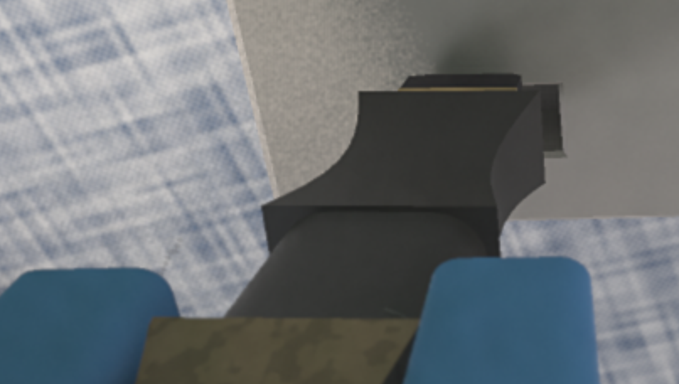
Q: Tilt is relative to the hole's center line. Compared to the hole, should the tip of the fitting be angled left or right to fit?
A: Left.
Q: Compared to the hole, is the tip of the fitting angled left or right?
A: Right.
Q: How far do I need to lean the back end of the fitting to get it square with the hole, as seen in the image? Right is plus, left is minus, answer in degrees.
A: 5°
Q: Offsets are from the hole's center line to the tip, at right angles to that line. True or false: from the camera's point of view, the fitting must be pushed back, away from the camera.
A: True
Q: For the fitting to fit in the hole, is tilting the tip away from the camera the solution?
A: No
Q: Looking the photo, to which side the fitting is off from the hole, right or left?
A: Left
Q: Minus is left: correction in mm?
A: 3.7 mm
